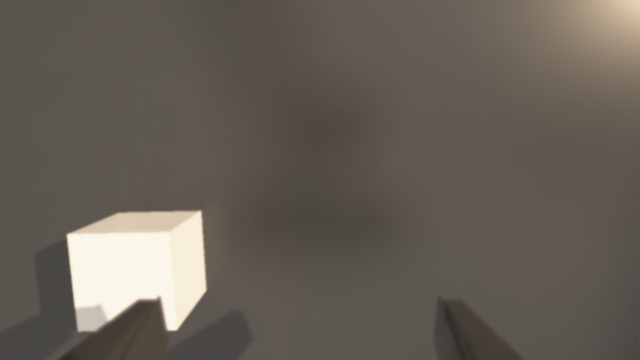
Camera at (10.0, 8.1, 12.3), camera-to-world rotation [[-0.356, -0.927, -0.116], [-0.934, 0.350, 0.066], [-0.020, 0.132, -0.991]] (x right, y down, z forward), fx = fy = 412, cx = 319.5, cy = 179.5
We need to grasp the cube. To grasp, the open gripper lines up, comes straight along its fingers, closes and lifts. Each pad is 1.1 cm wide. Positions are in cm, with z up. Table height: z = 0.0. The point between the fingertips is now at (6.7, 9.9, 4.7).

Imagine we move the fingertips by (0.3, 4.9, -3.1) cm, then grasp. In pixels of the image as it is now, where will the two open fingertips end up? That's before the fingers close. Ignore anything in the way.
(44, 314) and (234, 315)

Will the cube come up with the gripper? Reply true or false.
true
